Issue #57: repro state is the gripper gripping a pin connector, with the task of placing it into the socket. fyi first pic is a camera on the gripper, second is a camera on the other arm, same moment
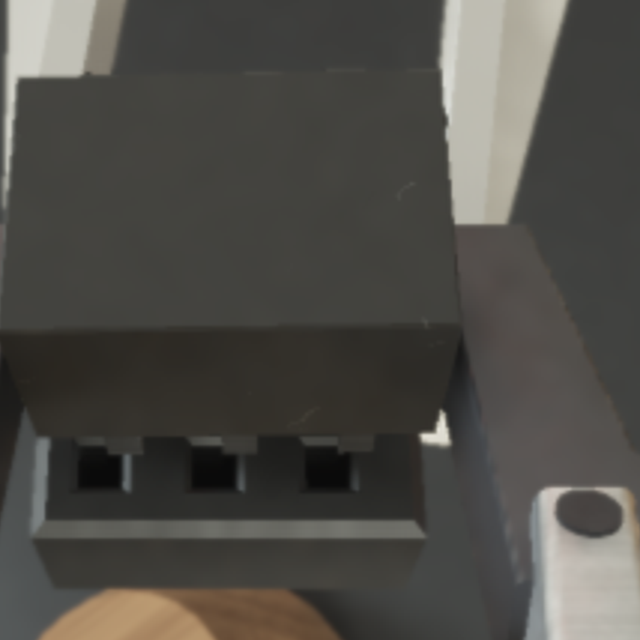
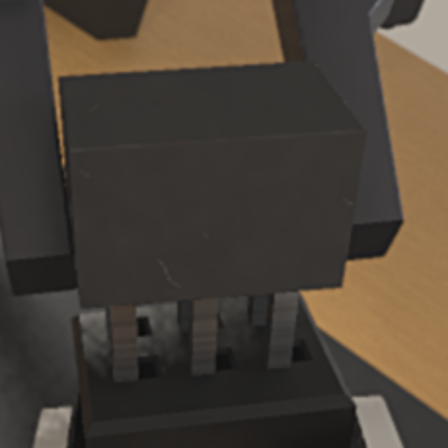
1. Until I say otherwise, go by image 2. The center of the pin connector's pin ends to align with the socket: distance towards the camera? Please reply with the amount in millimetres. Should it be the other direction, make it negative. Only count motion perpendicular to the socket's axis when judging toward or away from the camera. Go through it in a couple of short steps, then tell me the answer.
Image 2: leading end at (195, 345), socket at (208, 339)
Image 1: leading end at (240, 385), socket at (214, 410)
Let g be the gap along the axis, d the offset away from image 2's camera, and s the offset to the right in image 2
s ≈ -2.2 mm
In image 2 it looks -1.0 mm out along the axis: 0.84 g + 0.55 d = -1.0
In image 1 it looks 2.7 mm out along the axis: 0.36 g - 0.91 d + 0.19 s = 2.7
Solving: g = 0.8 mm, d = -3.1 mm
Answer: -3.1

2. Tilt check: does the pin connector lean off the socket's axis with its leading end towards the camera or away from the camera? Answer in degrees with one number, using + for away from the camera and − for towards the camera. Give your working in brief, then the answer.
If it were straight, the pin connector would be seen about 56° from end-on
It's seen about 55° from end-on
Its rear end leans 56 - 55 = 1° towards the camera, so its leading end points away from the camera
Answer: 1

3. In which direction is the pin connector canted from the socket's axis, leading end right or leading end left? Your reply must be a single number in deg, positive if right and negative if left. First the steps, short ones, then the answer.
Leading end at (195, 345)
30 mm back along its center line: (200, 166)
If it were straight, that would be at (192, 164)
The difference has a component of 7.6 px right
At about 7.2 px/mm, that's 7.6 / 7.2 = 1.1 mm
Its rear end leans asin(1.1 / 30) = 2° that way, so its leading end points left
Answer: -2

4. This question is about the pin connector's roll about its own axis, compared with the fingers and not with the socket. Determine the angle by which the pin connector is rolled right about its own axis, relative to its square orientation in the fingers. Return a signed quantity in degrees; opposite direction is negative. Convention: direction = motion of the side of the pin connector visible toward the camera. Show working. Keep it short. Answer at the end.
Across its leading end, its midline runs from (110, 352) to (278, 338)
Square in the fingers, that would run from (110, 352) to (278, 338)
So it's rolled about 0°
Answer: 0

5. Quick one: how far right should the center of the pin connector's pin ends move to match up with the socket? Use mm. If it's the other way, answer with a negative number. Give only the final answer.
2.2
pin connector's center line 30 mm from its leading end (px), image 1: (231, 247)
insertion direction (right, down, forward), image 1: [0.00, 0.42, 0.91]
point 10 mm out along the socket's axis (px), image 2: (208, 285)
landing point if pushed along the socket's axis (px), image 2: (195, 349)
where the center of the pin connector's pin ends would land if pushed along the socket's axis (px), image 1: (240, 388)

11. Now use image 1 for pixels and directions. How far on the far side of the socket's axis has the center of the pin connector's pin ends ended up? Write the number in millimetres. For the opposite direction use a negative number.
2.6

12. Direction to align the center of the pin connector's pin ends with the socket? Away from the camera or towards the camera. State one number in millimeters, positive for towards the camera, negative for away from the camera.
2.6
